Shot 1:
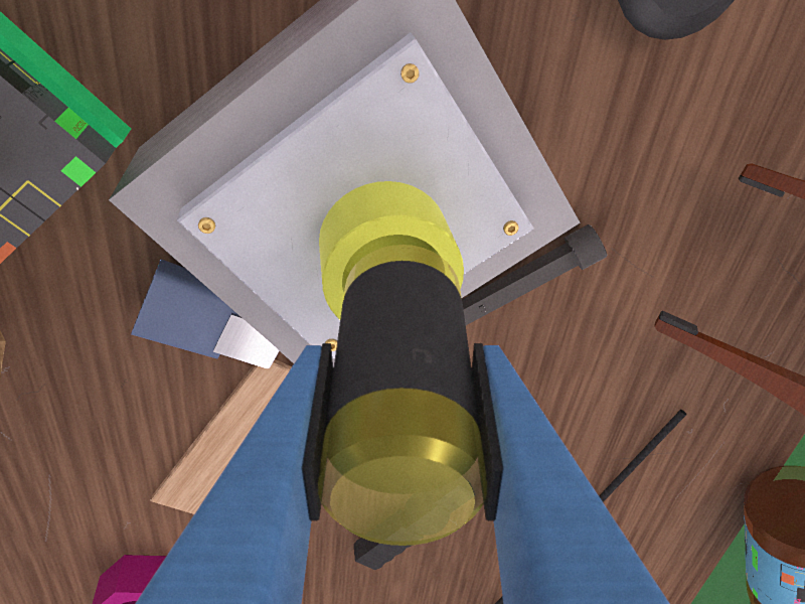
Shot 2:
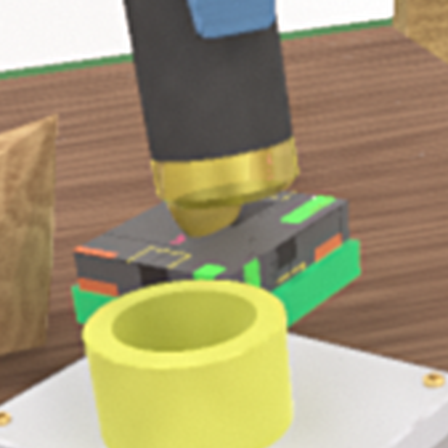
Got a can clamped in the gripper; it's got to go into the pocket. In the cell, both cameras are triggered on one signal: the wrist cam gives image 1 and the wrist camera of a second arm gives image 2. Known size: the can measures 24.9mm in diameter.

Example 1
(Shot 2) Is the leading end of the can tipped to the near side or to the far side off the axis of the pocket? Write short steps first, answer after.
If it were straight, the can would be seen about 71° from end-on
It's seen about 79° from end-on
Its tail end leans 79 - 71 = 8° to the far side, so its leading end points to the near side
Answer: Near side

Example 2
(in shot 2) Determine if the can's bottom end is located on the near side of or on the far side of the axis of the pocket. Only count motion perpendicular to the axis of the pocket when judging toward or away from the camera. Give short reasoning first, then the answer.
Shot 2: leading end at (229, 194), pocket at (184, 319)
Shot 1: leading end at (402, 289), pocket at (394, 280)
Let g be the gap along the axis, d the offset away from shot 2's camera, and s the offset to the right in shot 2
s ≈ 10.6 mm
In shot 2 it looks 20.6 mm out along the axis: 0.91 g + 0.4 d - 0.01 s = 20.6
In shot 1 it looks 1.3 mm across the axis (right is positive): -0.9 d + 0.44 s = 1.3
Solving: g = 21.1 mm, d = 3.7 mm
Answer: Far side
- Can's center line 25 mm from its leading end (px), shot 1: (402, 366)
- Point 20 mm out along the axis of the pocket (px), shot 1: (406, 327)
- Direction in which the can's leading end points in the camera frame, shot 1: [0.00, -0.58, 0.81]
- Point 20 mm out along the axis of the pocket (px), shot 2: (170, 213)
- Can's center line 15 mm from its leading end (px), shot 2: (215, 105)
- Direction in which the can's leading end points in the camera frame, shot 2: [0.15, 0.89, 0.43]
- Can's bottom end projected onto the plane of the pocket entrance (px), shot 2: (240, 305)
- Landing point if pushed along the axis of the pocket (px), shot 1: (389, 243)
